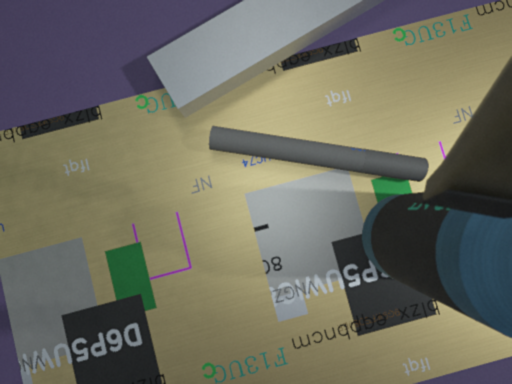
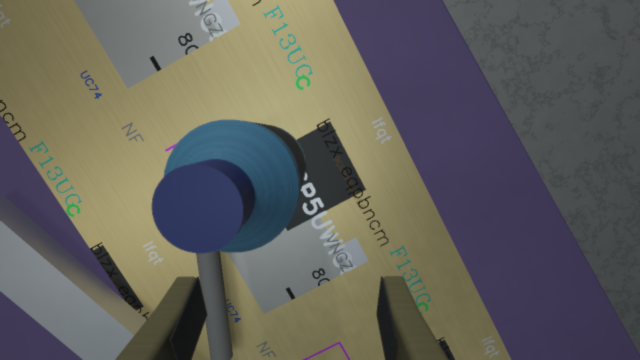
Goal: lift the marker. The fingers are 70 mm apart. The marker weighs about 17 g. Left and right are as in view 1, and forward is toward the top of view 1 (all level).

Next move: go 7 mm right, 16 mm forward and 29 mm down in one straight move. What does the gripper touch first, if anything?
Nothing
